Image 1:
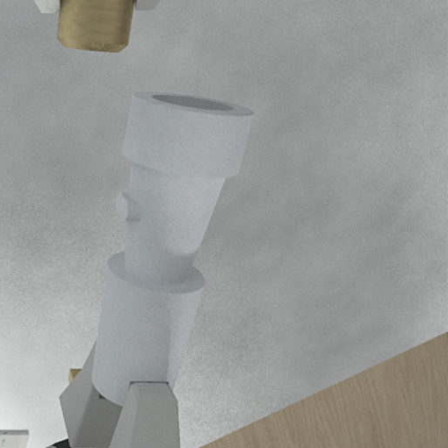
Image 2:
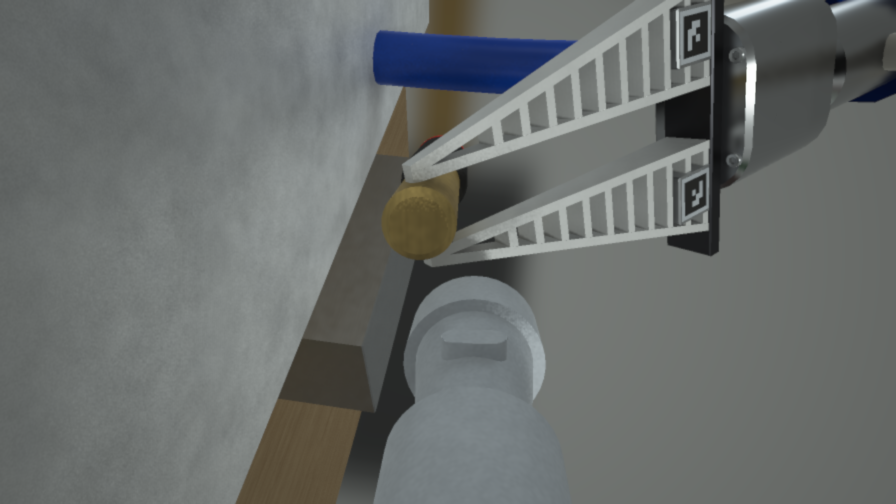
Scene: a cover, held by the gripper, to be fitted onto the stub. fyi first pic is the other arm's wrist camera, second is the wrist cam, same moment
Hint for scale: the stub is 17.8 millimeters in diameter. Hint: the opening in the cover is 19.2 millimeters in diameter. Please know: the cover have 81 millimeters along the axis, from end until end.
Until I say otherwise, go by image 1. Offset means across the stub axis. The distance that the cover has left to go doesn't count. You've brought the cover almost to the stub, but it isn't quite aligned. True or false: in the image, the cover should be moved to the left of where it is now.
True
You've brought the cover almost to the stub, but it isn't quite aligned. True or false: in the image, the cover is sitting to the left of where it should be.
False
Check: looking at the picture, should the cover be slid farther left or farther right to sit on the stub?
Farther left
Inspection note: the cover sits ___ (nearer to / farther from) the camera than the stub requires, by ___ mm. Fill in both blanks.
Nearer to, 5.8 mm
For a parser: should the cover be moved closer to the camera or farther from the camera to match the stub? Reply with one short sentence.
It should be moved farther from the camera.
